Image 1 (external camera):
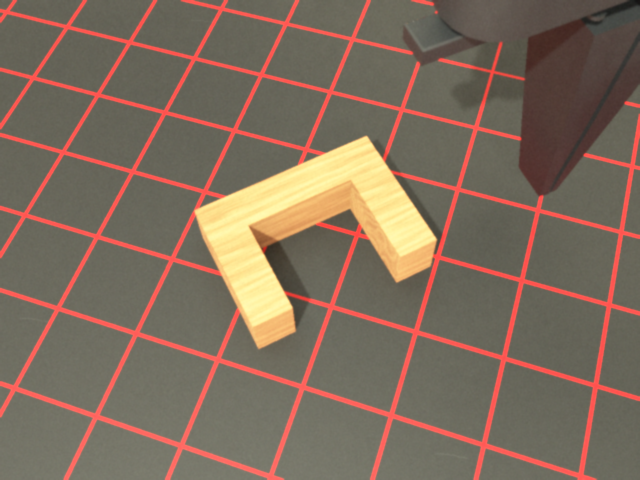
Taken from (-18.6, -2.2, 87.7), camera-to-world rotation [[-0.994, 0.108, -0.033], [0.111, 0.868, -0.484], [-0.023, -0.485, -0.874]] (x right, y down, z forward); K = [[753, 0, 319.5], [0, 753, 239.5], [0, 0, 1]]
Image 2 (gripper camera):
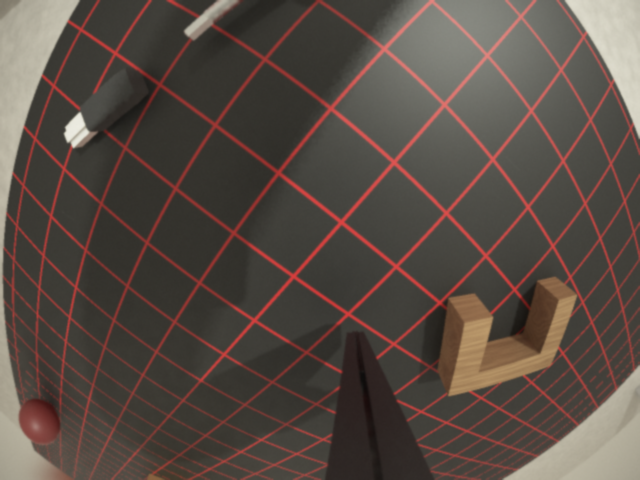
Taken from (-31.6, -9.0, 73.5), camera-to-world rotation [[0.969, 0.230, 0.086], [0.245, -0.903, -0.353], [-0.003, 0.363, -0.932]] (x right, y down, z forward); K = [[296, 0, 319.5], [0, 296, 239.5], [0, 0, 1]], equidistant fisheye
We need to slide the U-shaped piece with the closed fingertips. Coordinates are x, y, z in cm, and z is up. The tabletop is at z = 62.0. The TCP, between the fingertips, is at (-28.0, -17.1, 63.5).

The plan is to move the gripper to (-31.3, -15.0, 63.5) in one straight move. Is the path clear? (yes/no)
yes
